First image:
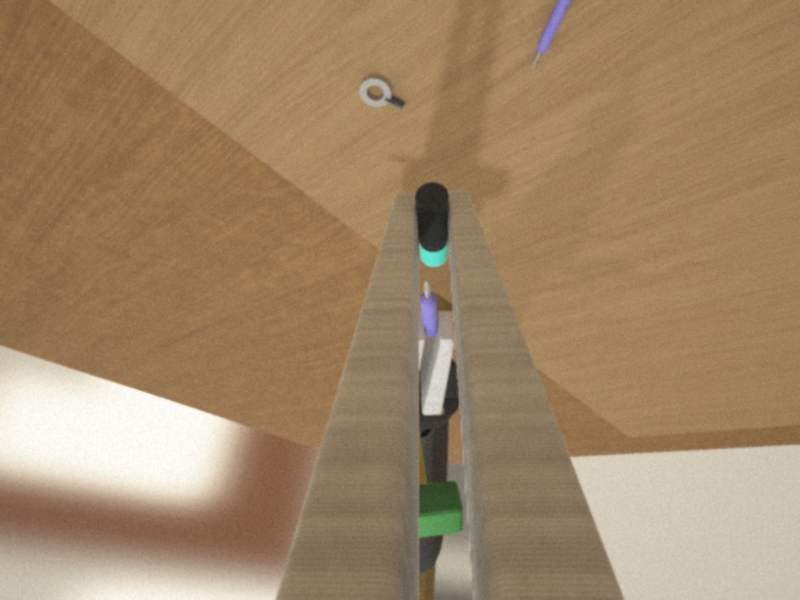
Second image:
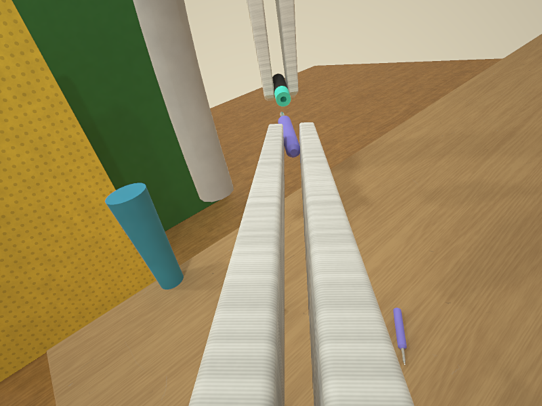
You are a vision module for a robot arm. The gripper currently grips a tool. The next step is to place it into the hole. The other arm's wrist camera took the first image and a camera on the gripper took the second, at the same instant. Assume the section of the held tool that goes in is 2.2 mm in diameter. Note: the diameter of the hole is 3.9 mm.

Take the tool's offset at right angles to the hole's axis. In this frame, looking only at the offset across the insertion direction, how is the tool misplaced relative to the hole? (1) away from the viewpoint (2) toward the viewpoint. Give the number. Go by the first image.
2
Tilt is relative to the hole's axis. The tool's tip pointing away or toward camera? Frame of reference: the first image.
away
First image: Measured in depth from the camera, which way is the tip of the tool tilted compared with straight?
Away from the camera
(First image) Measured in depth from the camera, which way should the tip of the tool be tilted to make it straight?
Toward the camera
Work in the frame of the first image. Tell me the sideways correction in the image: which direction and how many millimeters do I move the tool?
Right, 3.3 mm
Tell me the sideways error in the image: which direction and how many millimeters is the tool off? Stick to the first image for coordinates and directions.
Left, 3.3 mm
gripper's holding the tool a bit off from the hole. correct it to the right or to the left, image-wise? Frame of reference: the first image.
to the right
